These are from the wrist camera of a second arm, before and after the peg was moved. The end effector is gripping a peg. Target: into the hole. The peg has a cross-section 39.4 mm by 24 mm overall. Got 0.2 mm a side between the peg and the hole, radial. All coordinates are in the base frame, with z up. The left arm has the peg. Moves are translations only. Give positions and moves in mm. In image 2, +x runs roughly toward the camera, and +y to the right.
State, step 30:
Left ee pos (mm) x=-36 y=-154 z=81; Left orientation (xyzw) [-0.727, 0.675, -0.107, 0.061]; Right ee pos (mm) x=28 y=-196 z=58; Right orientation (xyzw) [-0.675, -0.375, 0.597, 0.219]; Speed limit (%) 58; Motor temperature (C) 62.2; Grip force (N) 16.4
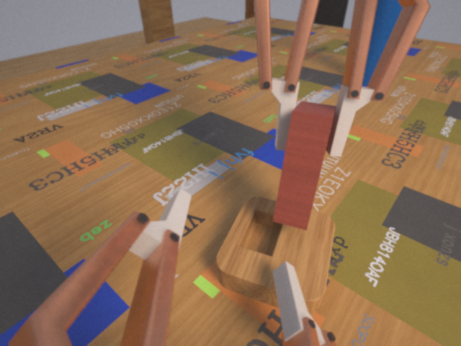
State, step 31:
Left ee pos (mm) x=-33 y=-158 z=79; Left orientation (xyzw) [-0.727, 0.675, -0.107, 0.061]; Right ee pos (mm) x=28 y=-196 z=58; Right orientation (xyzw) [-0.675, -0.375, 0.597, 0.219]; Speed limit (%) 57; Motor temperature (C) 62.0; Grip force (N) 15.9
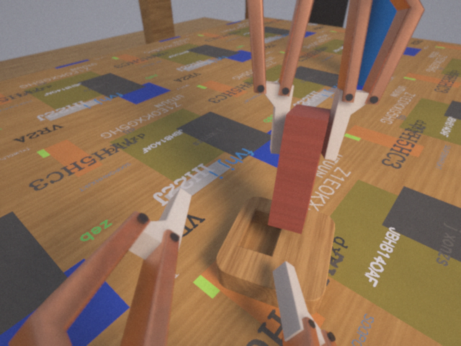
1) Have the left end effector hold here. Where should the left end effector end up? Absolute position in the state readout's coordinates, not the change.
x=-33 y=-158 z=79
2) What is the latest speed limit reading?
57%
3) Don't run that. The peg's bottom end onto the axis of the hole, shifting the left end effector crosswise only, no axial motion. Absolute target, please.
x=-25 y=-177 z=79
